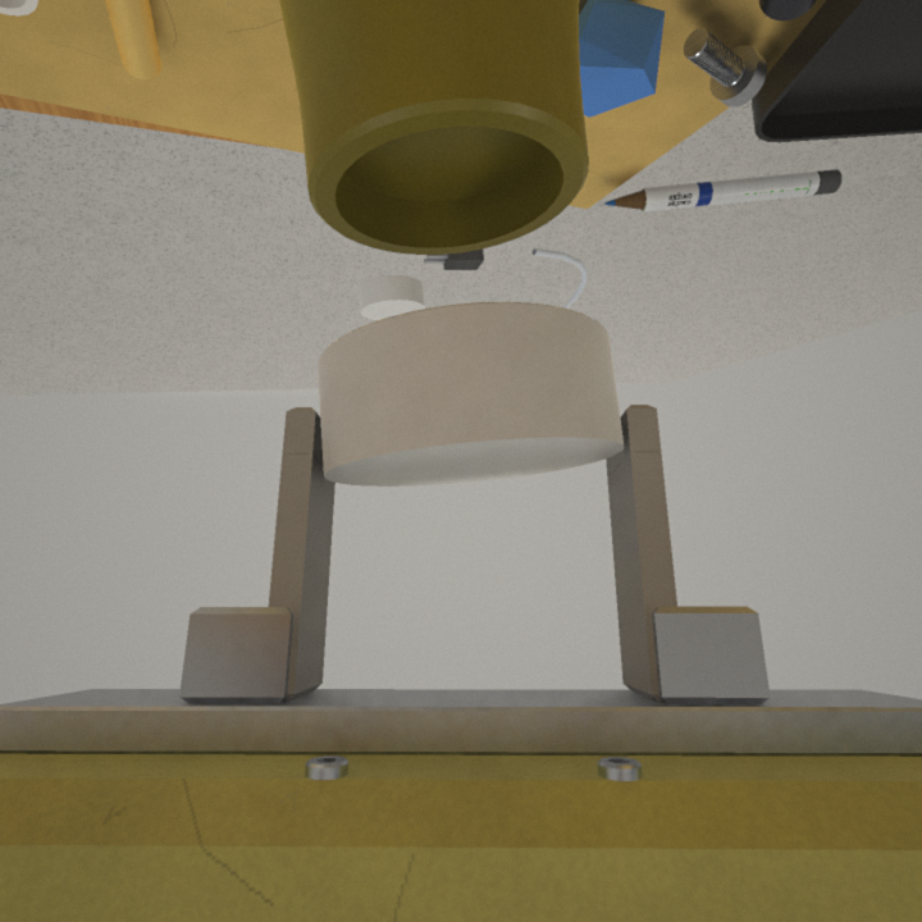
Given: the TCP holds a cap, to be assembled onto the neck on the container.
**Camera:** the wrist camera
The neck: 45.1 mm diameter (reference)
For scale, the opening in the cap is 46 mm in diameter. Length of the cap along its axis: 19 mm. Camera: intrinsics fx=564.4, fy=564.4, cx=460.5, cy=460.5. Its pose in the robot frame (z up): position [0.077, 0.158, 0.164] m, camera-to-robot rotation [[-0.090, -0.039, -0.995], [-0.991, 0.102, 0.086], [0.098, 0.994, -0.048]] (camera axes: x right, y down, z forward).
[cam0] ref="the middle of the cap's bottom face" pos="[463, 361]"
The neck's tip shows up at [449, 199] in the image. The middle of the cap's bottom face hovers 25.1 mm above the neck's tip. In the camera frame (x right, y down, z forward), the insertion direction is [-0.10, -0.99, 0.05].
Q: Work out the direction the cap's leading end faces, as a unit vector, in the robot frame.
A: [-0.09, 0.00, -1.00]

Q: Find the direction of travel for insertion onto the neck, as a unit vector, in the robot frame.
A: [0.00, 0.00, -1.00]

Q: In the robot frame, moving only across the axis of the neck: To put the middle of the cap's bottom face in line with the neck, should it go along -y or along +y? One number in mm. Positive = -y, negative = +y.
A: 1.0

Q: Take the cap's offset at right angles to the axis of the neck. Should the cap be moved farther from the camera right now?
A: No

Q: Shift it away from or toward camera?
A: Toward

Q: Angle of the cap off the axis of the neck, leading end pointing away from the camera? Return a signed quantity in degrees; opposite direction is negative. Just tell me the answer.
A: 5.3

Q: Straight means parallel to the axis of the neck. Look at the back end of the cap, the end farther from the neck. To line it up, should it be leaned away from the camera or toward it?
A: Away
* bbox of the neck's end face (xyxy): [314, 110, 583, 254]
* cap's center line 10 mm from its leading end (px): [468, 416]
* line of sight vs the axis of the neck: 62.4°
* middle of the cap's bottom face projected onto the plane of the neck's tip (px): [449, 224]
